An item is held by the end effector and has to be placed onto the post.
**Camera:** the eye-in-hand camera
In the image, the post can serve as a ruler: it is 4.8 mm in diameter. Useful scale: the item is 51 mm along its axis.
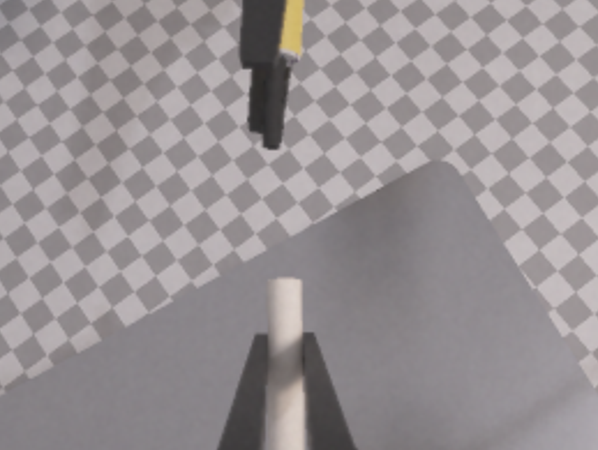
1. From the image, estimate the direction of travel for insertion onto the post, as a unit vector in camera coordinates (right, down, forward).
[0.04, -0.99, 0.13]

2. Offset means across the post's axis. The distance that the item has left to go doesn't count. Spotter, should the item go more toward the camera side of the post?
Yes

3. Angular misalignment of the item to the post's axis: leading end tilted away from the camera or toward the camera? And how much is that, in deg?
Away, 2 degrees

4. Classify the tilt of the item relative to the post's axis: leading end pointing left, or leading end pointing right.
Left

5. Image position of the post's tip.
[271, 147]

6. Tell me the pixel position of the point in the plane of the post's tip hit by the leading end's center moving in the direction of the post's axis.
[289, 160]

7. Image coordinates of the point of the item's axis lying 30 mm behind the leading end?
[285, 418]
